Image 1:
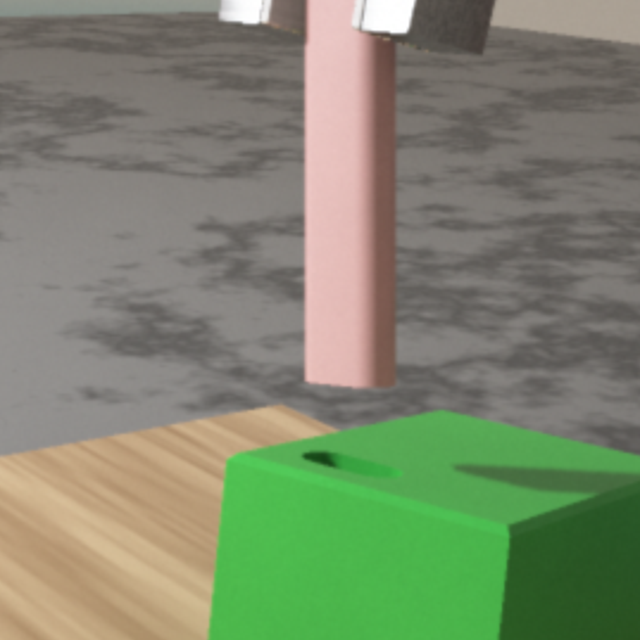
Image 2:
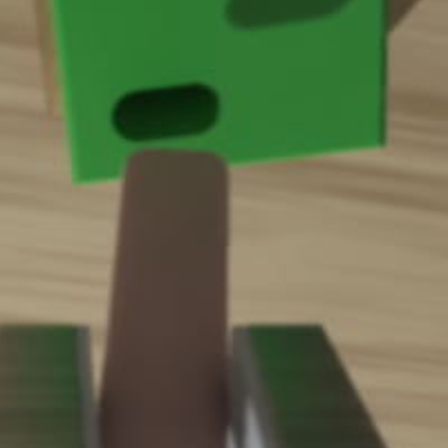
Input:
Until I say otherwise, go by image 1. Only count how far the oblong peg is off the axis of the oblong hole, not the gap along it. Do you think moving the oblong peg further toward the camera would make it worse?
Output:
Yes
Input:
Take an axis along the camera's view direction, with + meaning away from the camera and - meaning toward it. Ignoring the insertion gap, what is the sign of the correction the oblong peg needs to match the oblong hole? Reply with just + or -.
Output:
+
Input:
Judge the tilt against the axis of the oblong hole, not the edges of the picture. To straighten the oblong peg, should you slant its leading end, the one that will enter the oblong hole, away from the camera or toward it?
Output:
away
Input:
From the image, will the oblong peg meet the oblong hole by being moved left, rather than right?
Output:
No
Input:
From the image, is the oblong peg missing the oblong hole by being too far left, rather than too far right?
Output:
Yes
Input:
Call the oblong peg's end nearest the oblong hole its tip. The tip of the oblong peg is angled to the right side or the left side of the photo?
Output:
It is angled to the right side.
